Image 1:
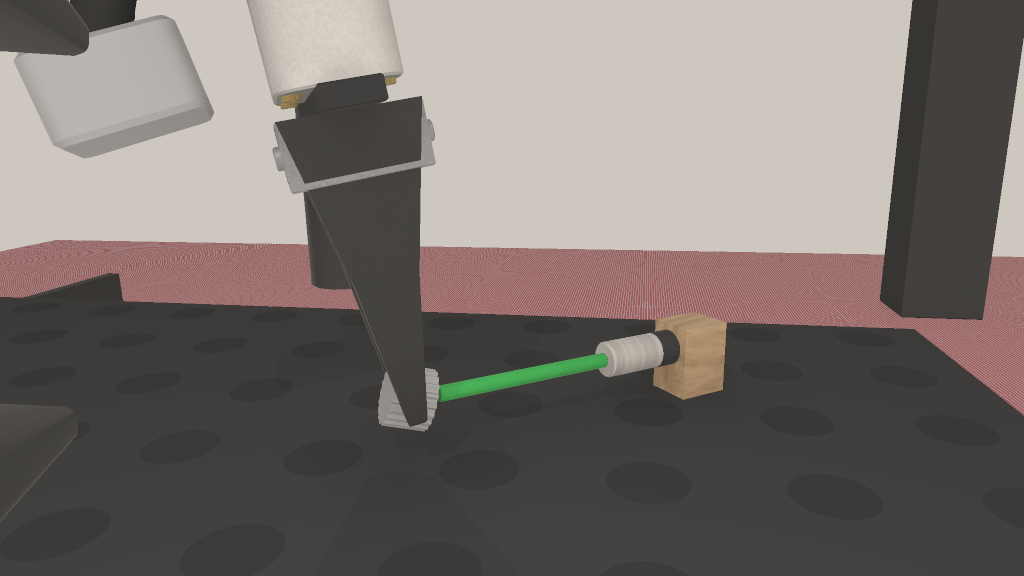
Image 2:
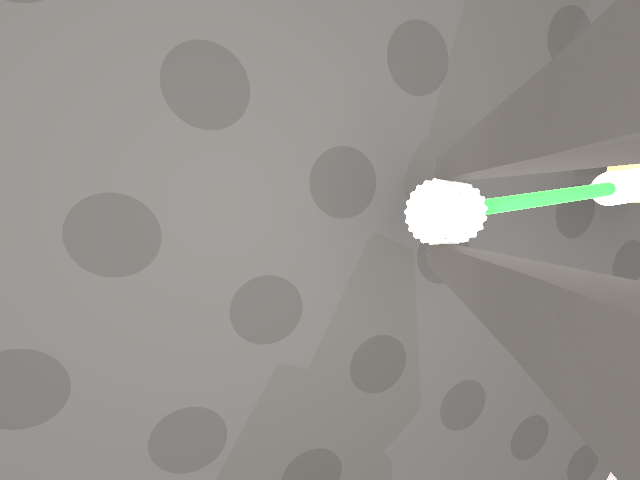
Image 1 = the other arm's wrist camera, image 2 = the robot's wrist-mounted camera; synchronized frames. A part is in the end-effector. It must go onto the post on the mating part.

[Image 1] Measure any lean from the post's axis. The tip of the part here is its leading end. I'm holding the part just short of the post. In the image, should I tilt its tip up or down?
Up

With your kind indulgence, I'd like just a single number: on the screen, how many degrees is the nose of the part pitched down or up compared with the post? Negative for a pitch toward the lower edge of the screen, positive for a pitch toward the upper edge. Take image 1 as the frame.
-19.8°

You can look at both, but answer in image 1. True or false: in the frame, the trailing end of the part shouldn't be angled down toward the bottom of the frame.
False

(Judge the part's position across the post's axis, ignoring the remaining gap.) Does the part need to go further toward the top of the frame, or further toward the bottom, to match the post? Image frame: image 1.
Further toward the top

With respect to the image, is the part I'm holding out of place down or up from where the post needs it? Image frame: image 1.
down

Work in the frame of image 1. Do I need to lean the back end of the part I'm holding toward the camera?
Yes.

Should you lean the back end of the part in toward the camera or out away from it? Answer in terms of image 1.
toward

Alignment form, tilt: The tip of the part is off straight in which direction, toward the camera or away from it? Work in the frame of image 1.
The tip is off straight by 1.9° toward the camera.
